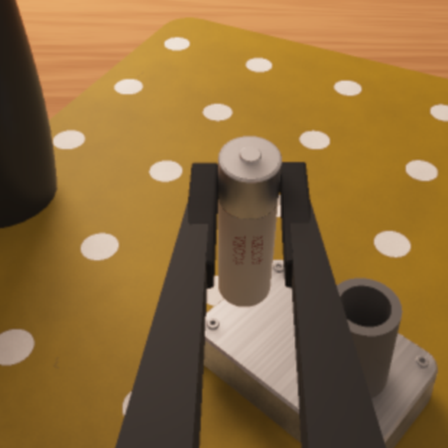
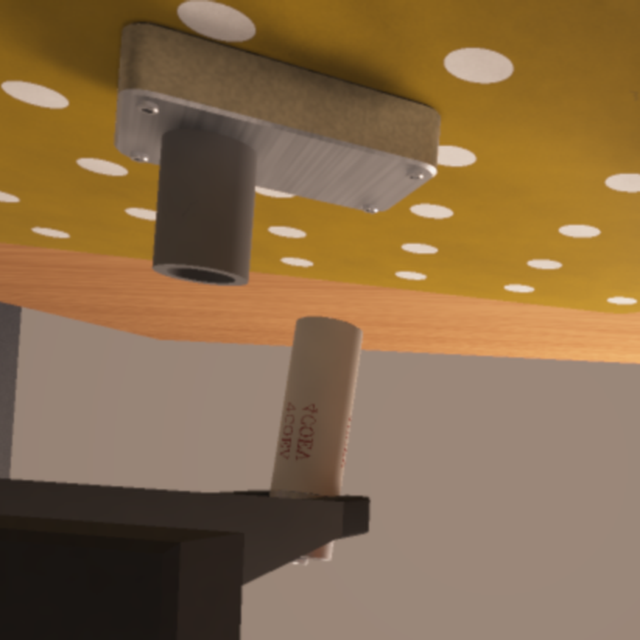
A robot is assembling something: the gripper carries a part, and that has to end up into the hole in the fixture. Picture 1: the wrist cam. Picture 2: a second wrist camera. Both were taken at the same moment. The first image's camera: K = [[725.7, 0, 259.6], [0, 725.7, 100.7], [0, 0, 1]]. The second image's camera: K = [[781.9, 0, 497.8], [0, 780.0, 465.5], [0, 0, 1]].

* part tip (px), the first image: (244, 284)
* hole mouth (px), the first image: (365, 305)
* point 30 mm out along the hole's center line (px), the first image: (379, 227)
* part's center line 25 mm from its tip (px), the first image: (247, 227)
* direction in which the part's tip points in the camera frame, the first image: [-0.04, 0.74, 0.67]
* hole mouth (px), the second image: (201, 275)
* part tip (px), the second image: (330, 326)
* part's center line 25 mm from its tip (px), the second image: (313, 439)
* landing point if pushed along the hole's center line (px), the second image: (333, 276)
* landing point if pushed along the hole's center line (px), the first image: (243, 311)
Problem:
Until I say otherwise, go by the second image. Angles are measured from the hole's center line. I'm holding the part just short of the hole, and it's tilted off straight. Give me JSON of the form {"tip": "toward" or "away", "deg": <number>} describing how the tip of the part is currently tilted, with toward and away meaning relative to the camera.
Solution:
{"tip": "away", "deg": 7}
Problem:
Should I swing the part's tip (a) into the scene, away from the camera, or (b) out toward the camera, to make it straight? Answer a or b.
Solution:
b
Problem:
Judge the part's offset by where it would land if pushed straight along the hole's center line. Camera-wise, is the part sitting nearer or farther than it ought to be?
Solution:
nearer
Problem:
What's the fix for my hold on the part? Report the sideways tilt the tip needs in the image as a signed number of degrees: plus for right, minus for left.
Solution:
-4°
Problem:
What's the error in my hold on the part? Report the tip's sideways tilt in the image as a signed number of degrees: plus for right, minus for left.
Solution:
4°
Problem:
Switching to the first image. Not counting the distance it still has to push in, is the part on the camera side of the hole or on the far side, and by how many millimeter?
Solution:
On the camera side, 8.0 mm.
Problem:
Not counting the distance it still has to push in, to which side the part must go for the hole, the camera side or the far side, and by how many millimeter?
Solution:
To the far side, 8.0 mm.
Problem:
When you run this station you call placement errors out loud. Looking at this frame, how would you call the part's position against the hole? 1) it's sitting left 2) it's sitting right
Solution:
1
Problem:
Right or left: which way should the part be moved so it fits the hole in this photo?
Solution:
right
